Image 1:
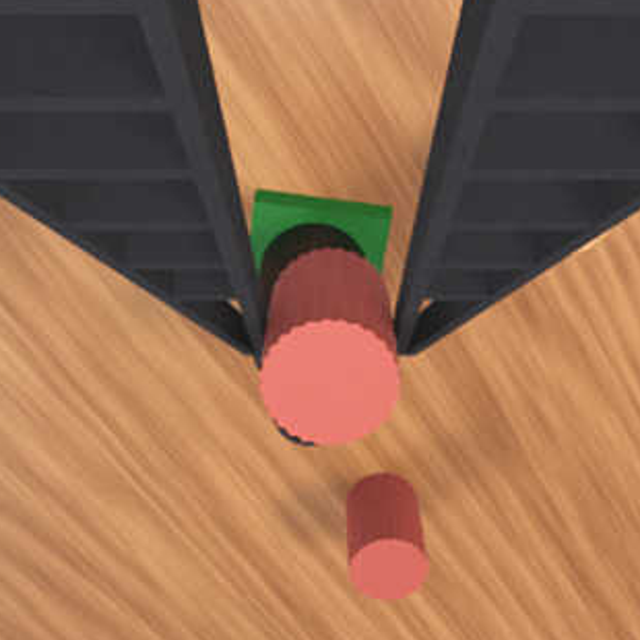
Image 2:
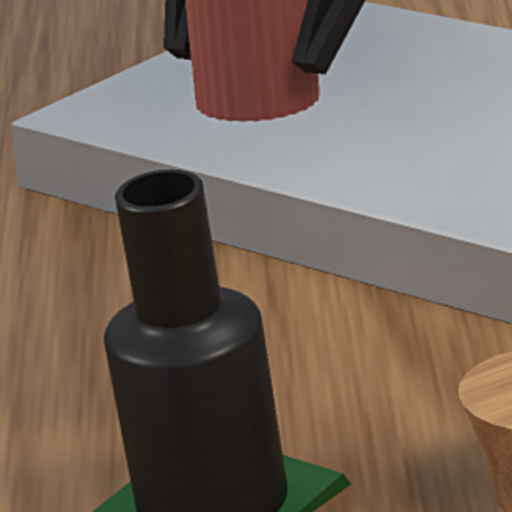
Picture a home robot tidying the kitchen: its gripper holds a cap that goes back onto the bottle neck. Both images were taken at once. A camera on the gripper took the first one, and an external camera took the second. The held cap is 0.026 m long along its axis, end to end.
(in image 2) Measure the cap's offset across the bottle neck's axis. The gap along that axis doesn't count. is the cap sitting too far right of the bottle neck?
yes
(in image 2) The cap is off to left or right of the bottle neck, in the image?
Right
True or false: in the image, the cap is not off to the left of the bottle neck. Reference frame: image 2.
True
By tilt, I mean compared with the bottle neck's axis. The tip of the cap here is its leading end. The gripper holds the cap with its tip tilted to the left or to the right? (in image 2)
The tip is tilted to the left.
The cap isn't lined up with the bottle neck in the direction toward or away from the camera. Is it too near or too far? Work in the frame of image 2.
Too far
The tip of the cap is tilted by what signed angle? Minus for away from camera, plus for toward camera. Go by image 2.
+5.7°
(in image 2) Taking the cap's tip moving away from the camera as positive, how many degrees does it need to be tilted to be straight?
5.7°
